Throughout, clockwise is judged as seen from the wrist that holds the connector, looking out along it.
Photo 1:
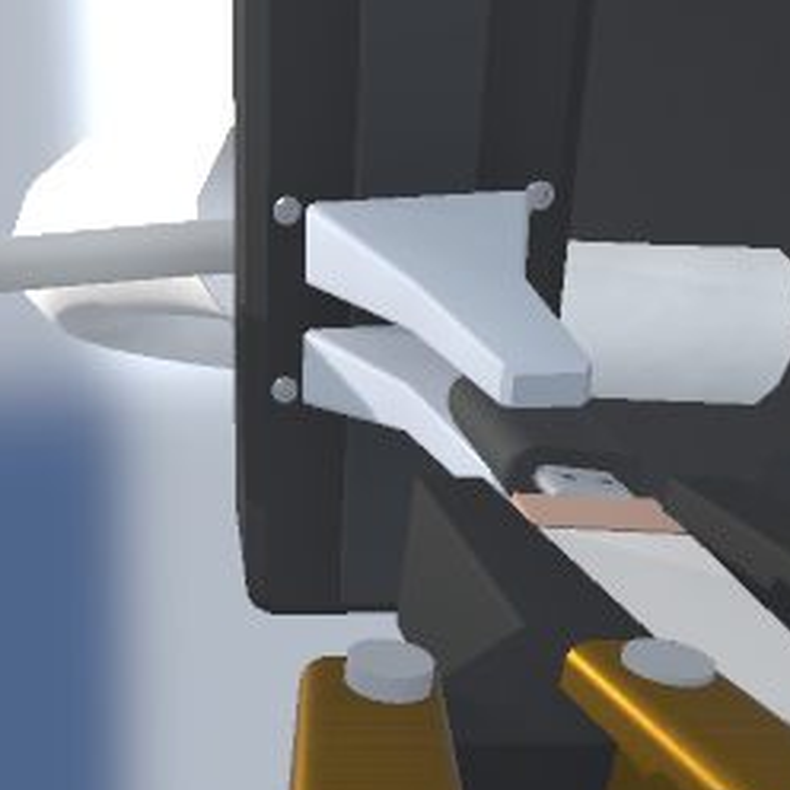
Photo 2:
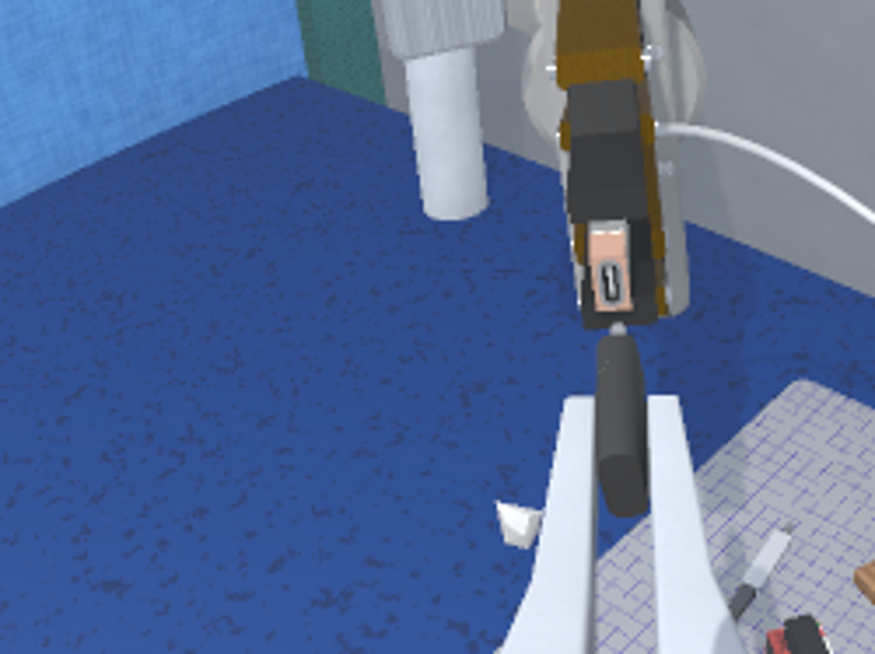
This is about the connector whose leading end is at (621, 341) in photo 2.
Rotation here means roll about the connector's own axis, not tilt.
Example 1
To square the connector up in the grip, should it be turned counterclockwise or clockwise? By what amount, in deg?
clockwise, 9°

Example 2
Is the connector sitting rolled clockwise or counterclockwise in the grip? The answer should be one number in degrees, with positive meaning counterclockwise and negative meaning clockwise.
9
